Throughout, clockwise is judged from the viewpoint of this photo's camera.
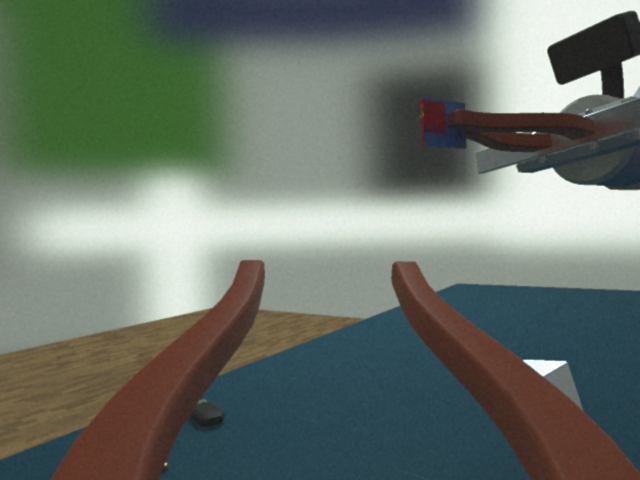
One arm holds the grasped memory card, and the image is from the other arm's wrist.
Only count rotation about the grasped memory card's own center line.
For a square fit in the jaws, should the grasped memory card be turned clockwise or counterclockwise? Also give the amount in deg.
Counterclockwise, 8°
